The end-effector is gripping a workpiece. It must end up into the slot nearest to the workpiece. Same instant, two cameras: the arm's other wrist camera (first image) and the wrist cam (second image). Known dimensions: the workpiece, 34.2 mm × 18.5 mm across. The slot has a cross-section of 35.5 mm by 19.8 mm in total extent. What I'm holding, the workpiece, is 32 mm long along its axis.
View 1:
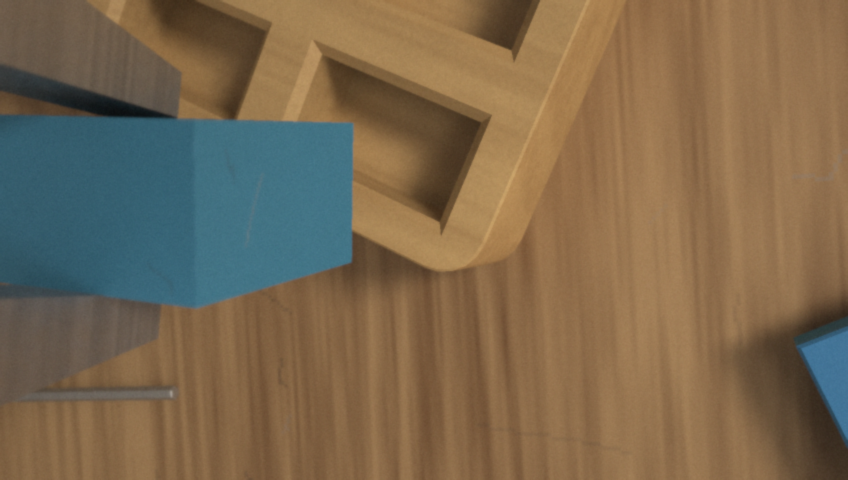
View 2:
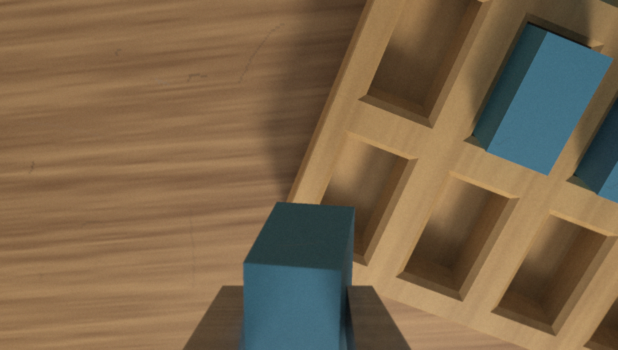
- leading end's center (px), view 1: (244, 186)
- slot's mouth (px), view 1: (374, 135)
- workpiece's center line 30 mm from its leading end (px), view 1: (80, 203)
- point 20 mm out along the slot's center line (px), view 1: (324, 124)
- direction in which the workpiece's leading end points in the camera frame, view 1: [0.39, -0.12, 0.91]
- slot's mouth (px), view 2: (356, 200)
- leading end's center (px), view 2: (314, 269)
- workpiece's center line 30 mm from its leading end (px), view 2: (293, 339)
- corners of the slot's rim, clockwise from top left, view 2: (348, 138), (409, 161), (363, 259), (306, 238)
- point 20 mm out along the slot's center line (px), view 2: (357, 228)
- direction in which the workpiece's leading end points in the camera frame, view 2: [0.15, -0.31, 0.94]
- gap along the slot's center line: 43.4 mm
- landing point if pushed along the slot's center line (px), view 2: (320, 201)
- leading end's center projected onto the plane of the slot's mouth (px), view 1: (374, 193)
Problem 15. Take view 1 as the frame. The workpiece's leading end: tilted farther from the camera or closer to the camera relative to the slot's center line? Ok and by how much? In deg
closer, 1°
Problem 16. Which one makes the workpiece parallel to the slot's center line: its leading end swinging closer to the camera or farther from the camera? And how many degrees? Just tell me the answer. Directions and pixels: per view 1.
farther, 1°
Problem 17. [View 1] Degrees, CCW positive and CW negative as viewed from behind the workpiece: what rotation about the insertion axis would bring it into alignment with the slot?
-20°
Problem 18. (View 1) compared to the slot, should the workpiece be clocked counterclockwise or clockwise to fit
clockwise
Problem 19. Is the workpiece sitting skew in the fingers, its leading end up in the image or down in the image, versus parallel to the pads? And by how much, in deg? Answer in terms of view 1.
up, 9°
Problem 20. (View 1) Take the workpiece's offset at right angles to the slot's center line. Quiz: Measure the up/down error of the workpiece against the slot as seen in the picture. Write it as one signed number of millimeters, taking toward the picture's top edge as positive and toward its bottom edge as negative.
-10.9 mm
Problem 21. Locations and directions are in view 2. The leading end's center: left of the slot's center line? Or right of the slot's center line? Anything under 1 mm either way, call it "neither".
left
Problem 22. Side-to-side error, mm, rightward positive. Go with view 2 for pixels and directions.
-11.0 mm
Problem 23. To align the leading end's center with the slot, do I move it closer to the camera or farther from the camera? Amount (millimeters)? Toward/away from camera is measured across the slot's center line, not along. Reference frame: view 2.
closer, 0.5 mm
